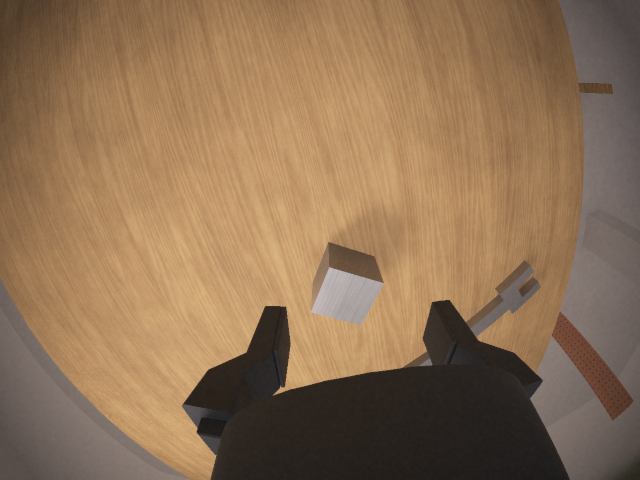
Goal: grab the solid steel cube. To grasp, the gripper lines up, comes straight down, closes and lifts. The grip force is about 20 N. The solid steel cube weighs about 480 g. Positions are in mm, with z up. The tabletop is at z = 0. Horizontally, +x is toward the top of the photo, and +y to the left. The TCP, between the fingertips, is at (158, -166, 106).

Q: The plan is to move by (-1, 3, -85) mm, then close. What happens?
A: It slips out as the fingers close.
